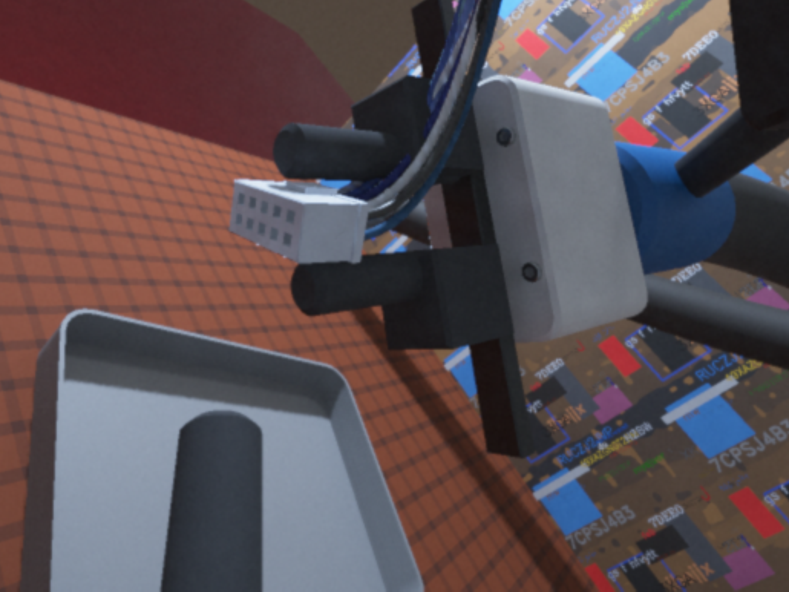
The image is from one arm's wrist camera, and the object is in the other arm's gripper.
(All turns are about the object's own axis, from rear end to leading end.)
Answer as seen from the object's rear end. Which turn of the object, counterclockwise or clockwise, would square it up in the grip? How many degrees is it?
23.8 degrees clockwise
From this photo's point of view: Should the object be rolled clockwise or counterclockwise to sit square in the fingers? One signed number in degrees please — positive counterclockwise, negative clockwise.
23.8
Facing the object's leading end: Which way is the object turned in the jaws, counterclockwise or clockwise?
clockwise
